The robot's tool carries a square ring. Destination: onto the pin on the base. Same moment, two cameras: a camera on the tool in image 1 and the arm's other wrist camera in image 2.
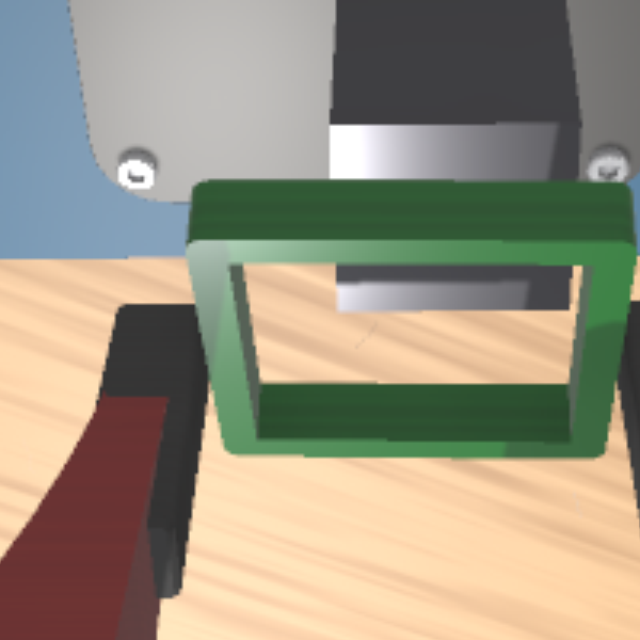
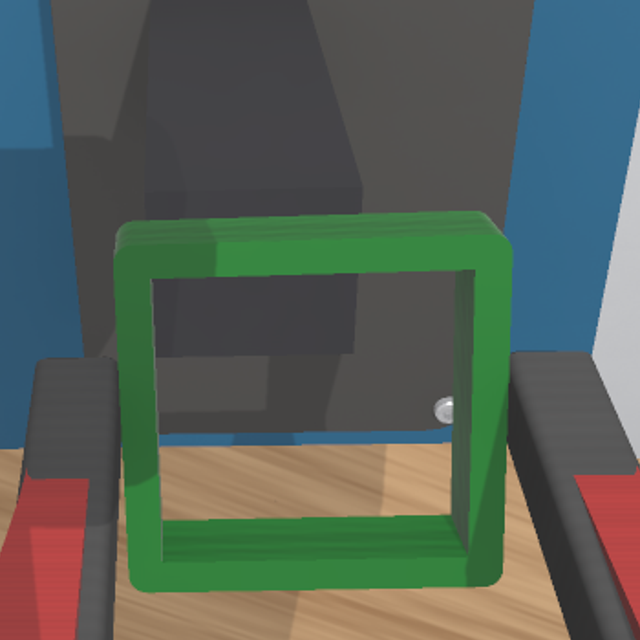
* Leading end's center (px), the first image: x=412, y=299
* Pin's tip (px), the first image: x=454, y=221
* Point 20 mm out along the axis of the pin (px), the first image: x=459, y=379
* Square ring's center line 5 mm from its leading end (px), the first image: x=411, y=351
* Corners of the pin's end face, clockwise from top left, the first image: x=329, y=125, x=581, y=123, x=569, y=310, x=337, y=311
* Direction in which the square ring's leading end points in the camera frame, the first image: [0.04, -0.81, 0.59]
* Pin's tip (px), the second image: x=252, y=276
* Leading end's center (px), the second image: x=304, y=386
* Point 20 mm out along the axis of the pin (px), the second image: x=270, y=429
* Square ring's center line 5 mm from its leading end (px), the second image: x=311, y=416
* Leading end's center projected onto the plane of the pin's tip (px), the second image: x=289, y=293
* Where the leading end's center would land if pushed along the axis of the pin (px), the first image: x=412, y=201
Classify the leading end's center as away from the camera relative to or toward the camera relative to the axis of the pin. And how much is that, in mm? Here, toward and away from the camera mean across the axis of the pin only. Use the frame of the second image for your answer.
Away, 3 mm
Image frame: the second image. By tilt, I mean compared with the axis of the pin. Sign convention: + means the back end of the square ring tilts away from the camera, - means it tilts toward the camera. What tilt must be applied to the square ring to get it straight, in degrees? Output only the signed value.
+14.7
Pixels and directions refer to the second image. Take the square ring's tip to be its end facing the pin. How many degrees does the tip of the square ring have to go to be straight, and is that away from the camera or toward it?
14.7°, toward the camera
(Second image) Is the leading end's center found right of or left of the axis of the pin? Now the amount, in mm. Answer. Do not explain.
Right, 3 mm
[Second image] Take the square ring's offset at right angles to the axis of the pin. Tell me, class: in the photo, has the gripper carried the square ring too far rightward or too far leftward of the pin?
It has carried it too far rightward.
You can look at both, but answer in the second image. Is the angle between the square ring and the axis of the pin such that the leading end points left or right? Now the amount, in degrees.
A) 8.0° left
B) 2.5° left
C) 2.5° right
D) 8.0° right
B
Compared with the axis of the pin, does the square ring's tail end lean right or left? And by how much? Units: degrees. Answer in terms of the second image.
Right, 2.5°
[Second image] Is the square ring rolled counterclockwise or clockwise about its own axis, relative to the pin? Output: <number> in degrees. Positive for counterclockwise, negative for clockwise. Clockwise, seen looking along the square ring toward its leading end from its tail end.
0.0
